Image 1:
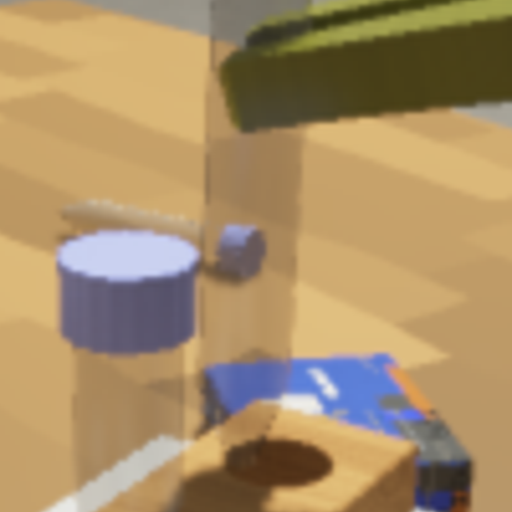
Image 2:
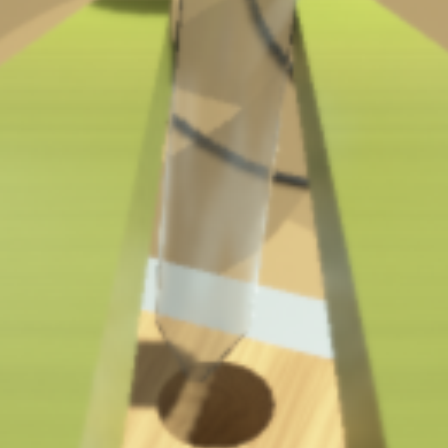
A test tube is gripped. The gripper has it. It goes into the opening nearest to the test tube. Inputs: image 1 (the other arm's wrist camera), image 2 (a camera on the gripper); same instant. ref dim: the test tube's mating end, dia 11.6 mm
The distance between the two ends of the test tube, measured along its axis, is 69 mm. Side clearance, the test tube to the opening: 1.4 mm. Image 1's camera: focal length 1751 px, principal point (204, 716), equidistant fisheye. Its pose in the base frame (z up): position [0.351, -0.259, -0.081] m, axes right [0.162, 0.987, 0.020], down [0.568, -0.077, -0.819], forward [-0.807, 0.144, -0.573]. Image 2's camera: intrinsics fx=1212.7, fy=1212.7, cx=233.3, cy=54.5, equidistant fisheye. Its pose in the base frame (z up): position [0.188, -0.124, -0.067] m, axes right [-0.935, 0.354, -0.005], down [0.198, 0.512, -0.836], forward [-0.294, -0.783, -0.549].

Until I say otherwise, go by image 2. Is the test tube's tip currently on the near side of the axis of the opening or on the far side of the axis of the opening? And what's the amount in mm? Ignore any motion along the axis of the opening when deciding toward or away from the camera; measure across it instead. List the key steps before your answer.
Image 2: leading end at (196, 374), opening at (215, 404)
Image 1: leading end at (239, 463), opening at (277, 462)
Let g be the gap along the axis, d the offset away from image 2's camera, and s the offset to the right in image 2
s ≈ -2.3 mm
In image 2 it looks 3.8 mm out along the axis: 0.65 g + 0.76 d + 0.01 s = 3.8
In image 1 it looks -0.3 mm out along the axis: 0.89 g + 0.05 d + 0.44 s = -0.3
Solving: g = 0.5 mm, d = 4.6 mm
Final answer: Far side, 4.6 mm
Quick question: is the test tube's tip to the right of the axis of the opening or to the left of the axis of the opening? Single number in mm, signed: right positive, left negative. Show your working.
Leading end at (196, 374), opening at (215, 404)
Gap along the axis ≈ 0.5 mm
Pushed straight in, it lands at (196, 376)
Its miss has a component of 18.5 px left
Scale that way ≈ 8.14 px/mm
Offset = 18.5 / 8.14 = 2.3 mm
Final answer: -2.3
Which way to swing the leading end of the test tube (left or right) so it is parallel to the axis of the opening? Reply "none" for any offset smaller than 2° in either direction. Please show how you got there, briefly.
Leading end at (196, 374)
50 mm back along its center line: (234, 33)
If it were straight, that would be at (184, 32)
The difference has a component of 50.0 px right
At about 10.15 px/mm, that's 50.0 / 10.15 = 4.9 mm
Its upper end leans asin(4.9 / 50) = 6° that way, so its leading end points left
Final answer: Right
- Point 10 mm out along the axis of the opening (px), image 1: (281, 391)
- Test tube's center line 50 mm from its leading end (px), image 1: (258, 69)
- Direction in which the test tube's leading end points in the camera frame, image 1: [-0.04, 0.87, 0.49]
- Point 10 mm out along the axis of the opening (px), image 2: (214, 349)
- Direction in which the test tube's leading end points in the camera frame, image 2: [-0.09, 0.83, 0.54]
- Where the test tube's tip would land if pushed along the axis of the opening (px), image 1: (239, 467)
